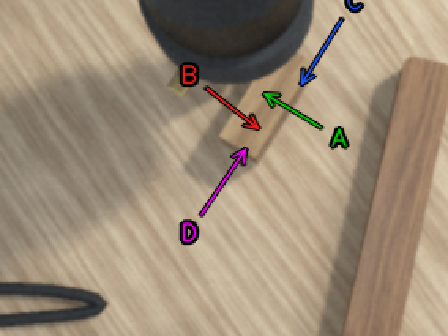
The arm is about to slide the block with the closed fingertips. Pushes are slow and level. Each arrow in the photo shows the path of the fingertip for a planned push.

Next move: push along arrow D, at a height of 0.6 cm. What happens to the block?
It slides along with almost no turn.
